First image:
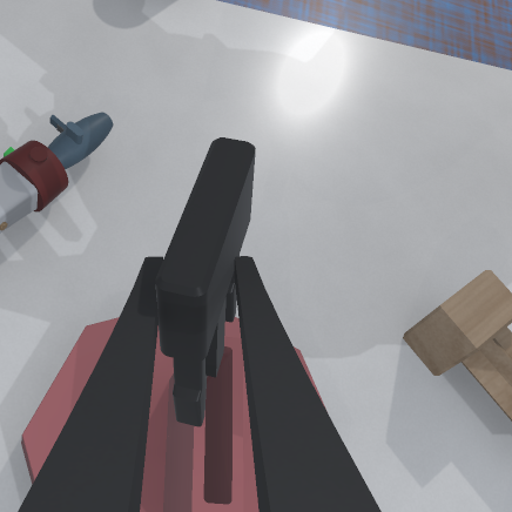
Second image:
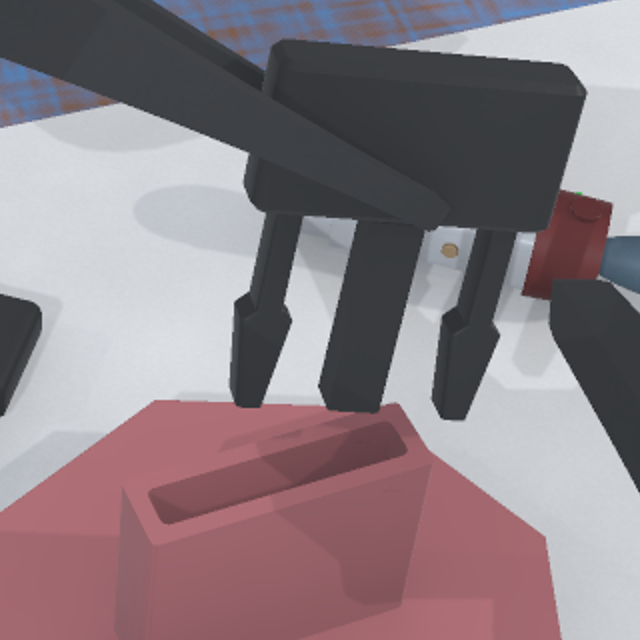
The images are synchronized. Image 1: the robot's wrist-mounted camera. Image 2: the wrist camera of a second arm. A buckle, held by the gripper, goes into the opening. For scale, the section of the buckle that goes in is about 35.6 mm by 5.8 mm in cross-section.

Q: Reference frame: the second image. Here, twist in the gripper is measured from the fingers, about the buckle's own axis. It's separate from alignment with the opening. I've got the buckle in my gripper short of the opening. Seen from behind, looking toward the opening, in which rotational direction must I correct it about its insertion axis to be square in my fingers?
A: Counter-clockwise
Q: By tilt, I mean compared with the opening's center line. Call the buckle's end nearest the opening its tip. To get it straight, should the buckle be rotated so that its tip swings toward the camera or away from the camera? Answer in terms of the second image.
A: Away from the camera
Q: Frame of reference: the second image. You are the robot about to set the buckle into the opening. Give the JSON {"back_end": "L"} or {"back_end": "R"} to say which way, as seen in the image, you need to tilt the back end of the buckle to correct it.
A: {"back_end": "L"}
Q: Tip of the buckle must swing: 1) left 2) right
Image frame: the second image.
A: 2
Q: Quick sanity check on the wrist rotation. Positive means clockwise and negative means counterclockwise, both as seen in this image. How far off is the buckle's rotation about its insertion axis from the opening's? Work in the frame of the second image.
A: 16°
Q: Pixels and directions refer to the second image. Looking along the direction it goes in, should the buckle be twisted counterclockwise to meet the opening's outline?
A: Yes.
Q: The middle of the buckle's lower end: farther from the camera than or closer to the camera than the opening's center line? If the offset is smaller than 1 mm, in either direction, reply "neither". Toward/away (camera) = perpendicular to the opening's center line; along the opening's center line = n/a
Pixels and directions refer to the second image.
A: Farther
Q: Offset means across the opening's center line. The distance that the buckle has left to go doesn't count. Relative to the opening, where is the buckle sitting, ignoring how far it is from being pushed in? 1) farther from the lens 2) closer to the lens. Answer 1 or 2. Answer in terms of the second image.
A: 1
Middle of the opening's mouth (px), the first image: (218, 420)
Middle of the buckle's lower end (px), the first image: (207, 363)
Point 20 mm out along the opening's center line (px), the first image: (243, 394)
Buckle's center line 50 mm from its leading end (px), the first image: (209, 206)
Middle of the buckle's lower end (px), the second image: (347, 402)
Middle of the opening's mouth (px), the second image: (279, 471)
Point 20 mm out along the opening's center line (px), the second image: (293, 373)
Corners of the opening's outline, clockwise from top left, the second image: (145, 490), (389, 419), (410, 453), (163, 526)
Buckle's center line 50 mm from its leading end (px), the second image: (430, 63)
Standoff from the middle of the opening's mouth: 5.1 mm
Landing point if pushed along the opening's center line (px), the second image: (343, 426)
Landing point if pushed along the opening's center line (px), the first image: (202, 370)
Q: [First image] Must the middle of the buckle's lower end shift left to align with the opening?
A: No
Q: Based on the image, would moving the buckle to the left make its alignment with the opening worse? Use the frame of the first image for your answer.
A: Yes
